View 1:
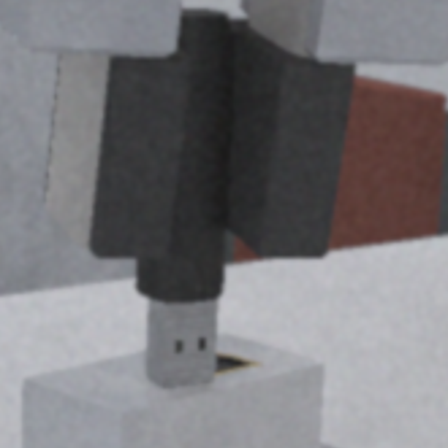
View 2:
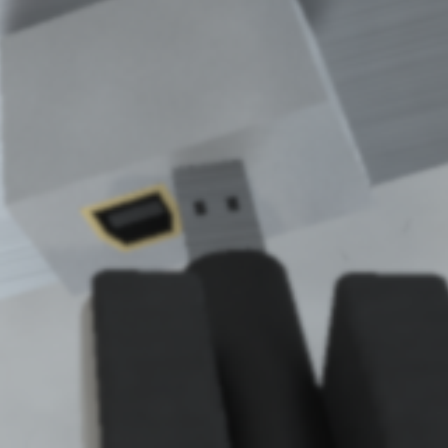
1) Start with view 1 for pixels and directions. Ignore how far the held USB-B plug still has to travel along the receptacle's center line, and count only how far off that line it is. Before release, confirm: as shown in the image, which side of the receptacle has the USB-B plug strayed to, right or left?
Left
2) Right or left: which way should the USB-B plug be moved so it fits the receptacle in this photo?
right
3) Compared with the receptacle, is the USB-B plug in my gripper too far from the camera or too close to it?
It's too close to the camera.
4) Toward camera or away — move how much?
9 mm away from the camera.
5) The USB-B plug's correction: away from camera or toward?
Away from the camera.
